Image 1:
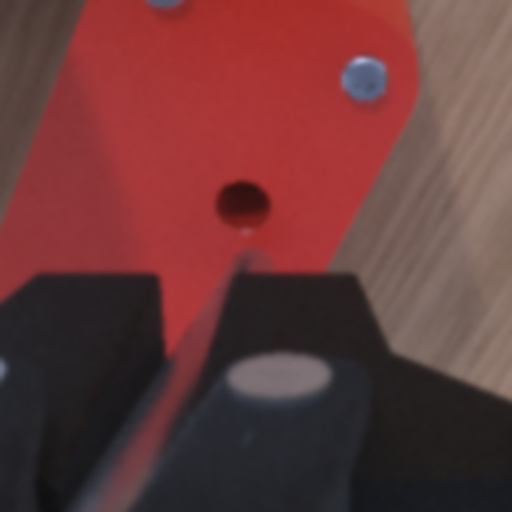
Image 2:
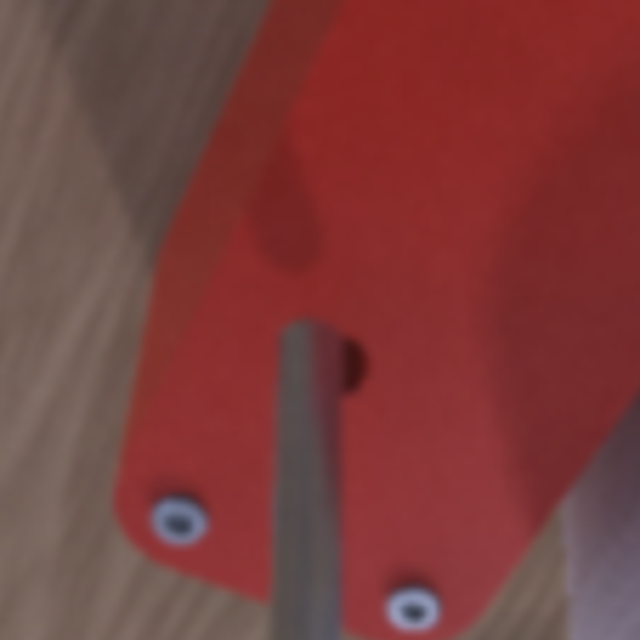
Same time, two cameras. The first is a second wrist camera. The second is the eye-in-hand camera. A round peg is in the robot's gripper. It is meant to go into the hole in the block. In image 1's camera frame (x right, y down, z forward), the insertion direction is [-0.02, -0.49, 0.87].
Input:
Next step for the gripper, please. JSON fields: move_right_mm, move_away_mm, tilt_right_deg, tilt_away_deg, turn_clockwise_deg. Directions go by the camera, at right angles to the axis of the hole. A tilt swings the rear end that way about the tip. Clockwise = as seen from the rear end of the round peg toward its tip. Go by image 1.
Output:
{"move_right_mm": -2.0, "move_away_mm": -4.7, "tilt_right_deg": 4, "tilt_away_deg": 17, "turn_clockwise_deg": 0}
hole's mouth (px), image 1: [242, 207]
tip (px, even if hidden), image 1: [253, 269]
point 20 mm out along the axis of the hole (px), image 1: [222, 314]
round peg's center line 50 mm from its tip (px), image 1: [155, 452]
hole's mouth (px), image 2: [330, 367]
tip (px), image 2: [310, 334]
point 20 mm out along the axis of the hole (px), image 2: [317, 552]
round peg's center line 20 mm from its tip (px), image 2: [306, 591]
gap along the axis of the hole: 3.4 mm
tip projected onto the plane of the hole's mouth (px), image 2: [313, 305]
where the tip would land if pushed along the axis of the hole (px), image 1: [255, 252]
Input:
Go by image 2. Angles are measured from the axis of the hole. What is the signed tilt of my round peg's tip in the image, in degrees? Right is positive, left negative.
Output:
-3°
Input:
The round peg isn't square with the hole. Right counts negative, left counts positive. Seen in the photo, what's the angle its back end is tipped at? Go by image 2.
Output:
-3°
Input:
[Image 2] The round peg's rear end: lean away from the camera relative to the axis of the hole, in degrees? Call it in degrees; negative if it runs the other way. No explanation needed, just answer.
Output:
+18
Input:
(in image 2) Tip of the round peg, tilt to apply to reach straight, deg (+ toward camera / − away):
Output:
-18°
